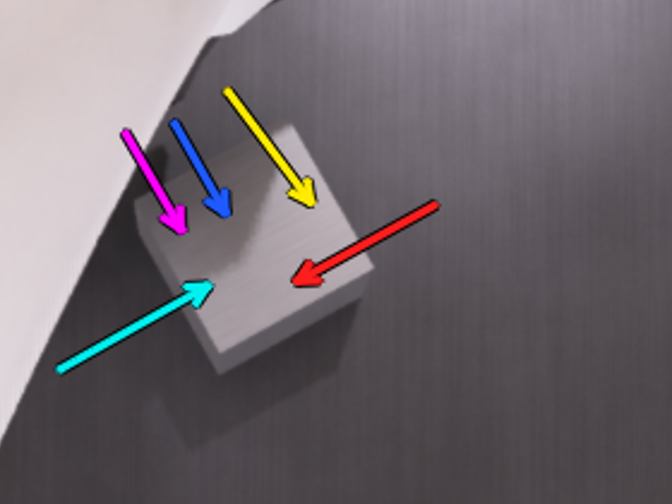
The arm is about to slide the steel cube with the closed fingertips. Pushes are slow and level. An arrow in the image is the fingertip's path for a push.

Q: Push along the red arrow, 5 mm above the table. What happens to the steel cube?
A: It slides, and turns clockwise by about 20° (seen from above).
